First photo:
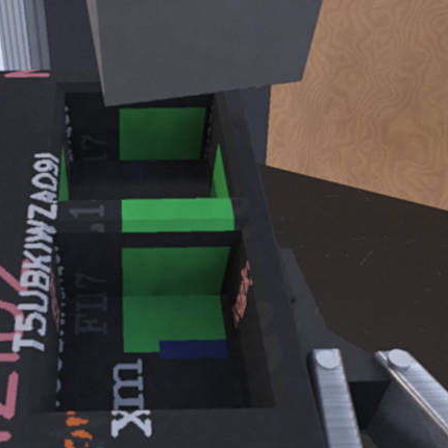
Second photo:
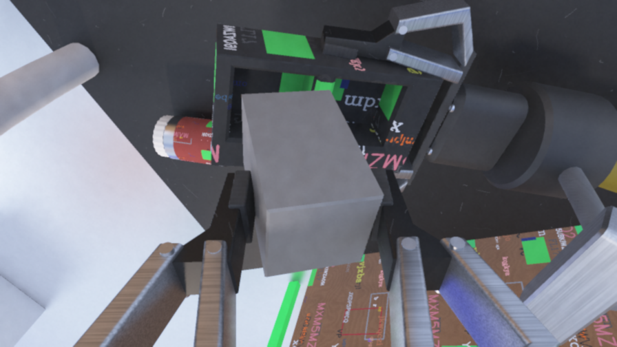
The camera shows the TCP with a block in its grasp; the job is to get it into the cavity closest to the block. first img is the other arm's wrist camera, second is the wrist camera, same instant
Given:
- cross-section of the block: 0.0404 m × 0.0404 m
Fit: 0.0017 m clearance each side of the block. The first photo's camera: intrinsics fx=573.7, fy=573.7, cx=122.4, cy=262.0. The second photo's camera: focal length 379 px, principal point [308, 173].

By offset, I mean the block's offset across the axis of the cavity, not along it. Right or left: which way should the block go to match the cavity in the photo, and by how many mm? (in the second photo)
Left, 4 mm
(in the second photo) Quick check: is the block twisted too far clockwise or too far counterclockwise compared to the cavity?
counterclockwise
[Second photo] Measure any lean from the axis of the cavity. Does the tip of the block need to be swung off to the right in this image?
Yes.
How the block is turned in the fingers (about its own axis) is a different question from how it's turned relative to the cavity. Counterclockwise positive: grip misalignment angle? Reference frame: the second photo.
-7°
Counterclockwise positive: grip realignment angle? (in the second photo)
+7°
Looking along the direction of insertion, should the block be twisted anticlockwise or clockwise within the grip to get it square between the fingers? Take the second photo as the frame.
anticlockwise
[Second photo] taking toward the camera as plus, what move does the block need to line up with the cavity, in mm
-8 mm
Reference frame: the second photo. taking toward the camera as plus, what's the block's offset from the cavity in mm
+8 mm
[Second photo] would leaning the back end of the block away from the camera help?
no
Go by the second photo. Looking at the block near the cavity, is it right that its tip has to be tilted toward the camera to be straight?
No
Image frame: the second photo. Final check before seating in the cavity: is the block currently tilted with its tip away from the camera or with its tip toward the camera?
It is tilted with its tip 4° toward the camera.
